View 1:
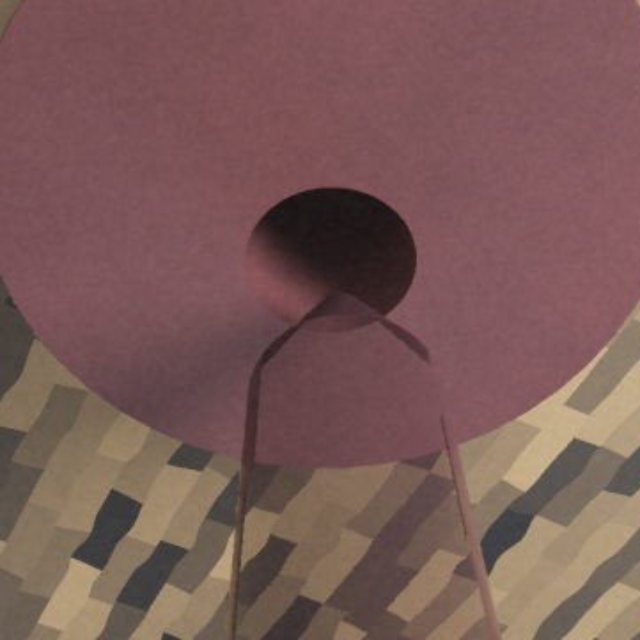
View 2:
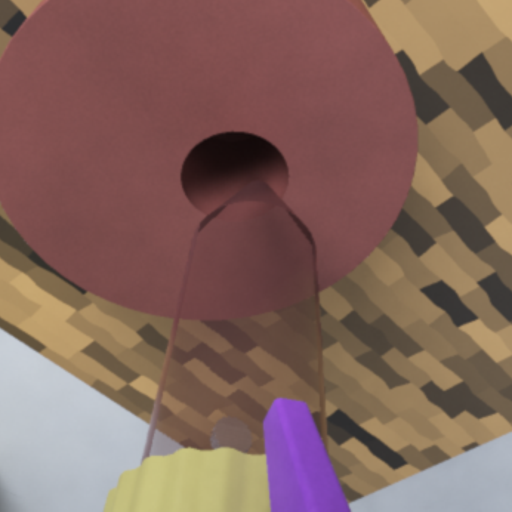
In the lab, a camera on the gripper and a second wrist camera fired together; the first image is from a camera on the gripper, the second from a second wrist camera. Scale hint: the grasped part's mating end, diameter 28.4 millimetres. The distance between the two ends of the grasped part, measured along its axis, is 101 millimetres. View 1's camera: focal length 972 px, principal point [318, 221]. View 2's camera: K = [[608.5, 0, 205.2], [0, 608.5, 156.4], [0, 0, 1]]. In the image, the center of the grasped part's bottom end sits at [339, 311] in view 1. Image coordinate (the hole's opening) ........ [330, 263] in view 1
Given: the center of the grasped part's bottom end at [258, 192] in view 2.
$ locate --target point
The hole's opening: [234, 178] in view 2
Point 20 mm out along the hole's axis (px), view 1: [333, 334]
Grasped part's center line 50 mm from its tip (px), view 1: [353, 516]
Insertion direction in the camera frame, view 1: [-0.01, -0.50, 0.87]
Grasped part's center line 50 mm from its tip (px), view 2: [246, 333]
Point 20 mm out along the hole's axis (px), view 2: [235, 224]
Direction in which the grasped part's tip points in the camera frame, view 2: [0.12, -0.49, 0.86]
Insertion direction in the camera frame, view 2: [0.03, -0.53, 0.85]
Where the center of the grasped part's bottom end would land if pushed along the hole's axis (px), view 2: [257, 180]
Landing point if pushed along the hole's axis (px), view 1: [338, 292]
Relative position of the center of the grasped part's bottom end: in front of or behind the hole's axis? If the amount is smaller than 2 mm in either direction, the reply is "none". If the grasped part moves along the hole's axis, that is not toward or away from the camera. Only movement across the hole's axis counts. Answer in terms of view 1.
Behind
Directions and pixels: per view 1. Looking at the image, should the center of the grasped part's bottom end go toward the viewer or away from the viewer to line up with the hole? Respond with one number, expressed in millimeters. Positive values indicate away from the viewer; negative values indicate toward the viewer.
-6.1
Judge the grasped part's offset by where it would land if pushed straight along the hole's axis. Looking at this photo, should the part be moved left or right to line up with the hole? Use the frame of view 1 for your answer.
It should be moved left.
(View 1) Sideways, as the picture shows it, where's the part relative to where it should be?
Too far right
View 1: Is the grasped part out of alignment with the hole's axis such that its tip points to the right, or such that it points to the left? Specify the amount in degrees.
Left, 0.4 degrees
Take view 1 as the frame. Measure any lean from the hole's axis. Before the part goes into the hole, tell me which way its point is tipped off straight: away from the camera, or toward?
Away
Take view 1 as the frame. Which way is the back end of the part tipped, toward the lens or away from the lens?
Toward the lens
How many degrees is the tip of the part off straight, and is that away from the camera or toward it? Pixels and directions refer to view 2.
2.3°, away from the camera
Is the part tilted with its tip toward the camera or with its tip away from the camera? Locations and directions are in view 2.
It's tilted 2.3° with its tip away from the camera.
